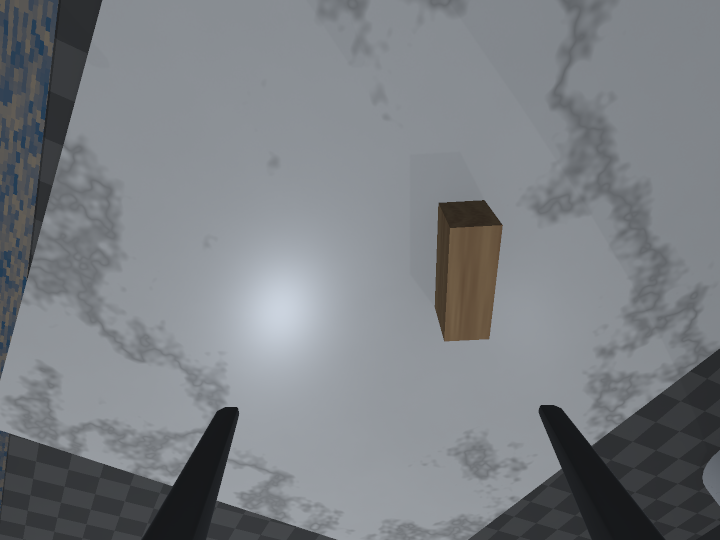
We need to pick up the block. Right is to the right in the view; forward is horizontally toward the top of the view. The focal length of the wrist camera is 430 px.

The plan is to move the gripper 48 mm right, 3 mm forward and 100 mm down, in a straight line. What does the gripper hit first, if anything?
Nothing
